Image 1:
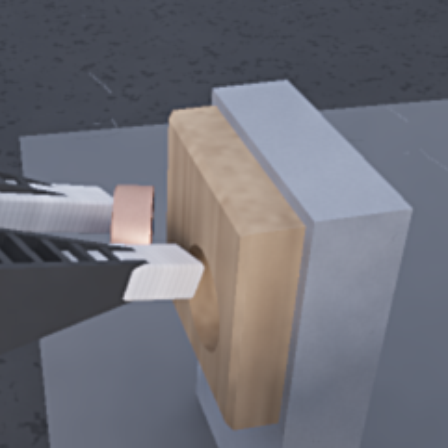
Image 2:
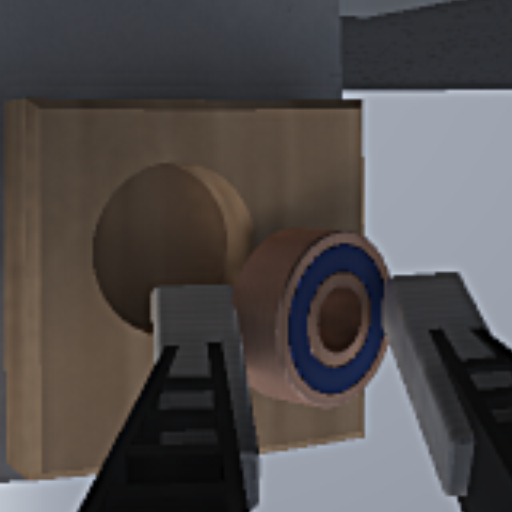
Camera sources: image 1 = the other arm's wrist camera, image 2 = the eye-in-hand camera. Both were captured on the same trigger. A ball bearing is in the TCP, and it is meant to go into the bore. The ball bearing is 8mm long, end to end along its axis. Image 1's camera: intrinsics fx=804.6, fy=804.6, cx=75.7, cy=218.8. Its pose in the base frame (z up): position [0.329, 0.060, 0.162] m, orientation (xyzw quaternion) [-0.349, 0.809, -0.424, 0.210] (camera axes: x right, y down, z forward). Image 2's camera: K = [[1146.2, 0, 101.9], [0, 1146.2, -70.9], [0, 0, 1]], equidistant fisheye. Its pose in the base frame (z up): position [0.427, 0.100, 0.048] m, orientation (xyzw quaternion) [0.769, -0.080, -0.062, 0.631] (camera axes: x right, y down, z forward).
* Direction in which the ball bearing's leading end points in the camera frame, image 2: [-0.61, 0.14, 0.78]
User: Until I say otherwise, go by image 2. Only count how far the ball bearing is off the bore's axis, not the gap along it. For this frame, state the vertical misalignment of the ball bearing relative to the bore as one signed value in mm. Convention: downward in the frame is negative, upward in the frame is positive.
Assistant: -4.9 mm
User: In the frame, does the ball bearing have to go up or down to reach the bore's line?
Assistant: It has to go up in the frame.
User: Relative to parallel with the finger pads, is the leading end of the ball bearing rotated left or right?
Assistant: Left
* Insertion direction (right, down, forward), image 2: [-0.35, 0.18, 0.92]
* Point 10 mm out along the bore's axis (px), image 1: (153, 305)
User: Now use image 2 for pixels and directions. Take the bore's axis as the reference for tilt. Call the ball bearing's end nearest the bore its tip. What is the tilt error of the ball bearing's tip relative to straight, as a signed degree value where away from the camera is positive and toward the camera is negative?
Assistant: -17°
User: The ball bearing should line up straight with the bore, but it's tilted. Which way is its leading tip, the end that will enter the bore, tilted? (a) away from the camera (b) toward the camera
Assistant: b
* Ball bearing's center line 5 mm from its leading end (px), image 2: (323, 317)
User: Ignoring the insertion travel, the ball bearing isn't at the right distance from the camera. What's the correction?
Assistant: Bring it closer to the camera.
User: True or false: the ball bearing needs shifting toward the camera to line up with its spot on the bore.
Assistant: True
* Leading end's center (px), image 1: (151, 237)
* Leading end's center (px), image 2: (292, 313)
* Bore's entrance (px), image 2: (176, 249)
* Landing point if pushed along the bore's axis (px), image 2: (262, 306)
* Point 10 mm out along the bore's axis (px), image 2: (212, 255)
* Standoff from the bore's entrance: 7.4 mm
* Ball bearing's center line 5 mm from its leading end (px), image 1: (127, 236)
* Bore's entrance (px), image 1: (202, 298)
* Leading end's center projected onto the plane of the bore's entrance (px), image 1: (186, 232)
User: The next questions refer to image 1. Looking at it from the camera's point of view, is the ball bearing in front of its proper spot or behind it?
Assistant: behind
